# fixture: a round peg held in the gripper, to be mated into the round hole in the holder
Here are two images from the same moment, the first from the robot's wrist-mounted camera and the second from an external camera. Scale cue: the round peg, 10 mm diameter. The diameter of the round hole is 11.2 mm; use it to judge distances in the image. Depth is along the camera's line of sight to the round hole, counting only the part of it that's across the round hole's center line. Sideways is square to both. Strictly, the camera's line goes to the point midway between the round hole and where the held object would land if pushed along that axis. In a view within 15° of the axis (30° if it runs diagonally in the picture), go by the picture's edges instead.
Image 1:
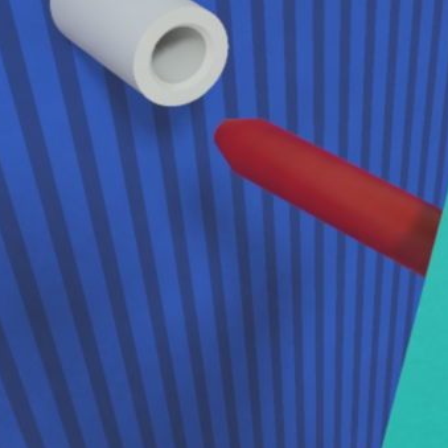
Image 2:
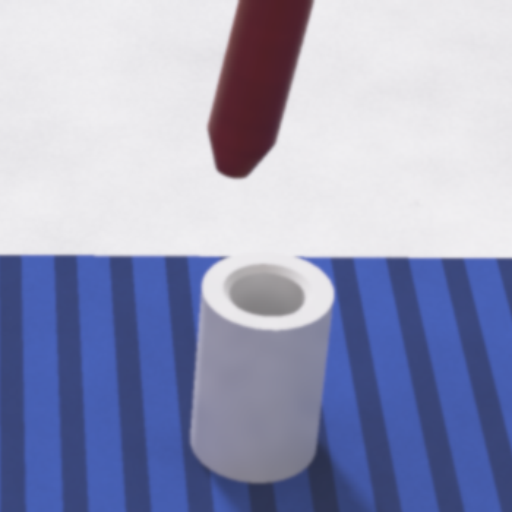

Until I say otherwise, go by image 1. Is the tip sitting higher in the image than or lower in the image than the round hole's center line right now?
lower
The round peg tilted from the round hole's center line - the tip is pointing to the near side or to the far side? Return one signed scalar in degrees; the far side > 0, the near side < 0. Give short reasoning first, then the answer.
Tip at (225, 133)
30 mm back along its center line: (369, 209)
If it were straight, that would be at (348, 222)
The difference has a component of 10.6 px to the far side
At about 3.74 px/mm, that's 10.6 / 3.74 = 2.8 mm
Its back end leans asin(2.8 / 30) = 5° that way, so its tip points to the near side
So: -5
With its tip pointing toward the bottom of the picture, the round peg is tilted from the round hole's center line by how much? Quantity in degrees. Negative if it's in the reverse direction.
6
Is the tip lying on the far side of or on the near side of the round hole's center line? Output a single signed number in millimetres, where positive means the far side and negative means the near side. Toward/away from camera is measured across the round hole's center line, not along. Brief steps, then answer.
Image 1: tip at (225, 133), round hole at (182, 57)
Image 2: tip at (232, 168), round hole at (267, 289)
Let g be the gap along the axis, d the offset away from image 1's camera, and s the offset downward in image 1
s ≈ 6.4 mm
In image 1 it looks 12.1 mm out along the axis: 0.65 g + 0.76 d - 0.02 s = 12.1
In image 2 it looks 16.5 mm out along the axis: 0.81 g - 0.39 d - 0.44 s = 16.5
Solving: g = 22.4 mm, d = -3.0 mm
So: -3.0
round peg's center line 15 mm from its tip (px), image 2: (256, 78)
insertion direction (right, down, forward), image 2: [-0.01, 0.78, 0.63]
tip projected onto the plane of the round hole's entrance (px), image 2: (222, 296)
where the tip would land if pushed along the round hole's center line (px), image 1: (149, 78)
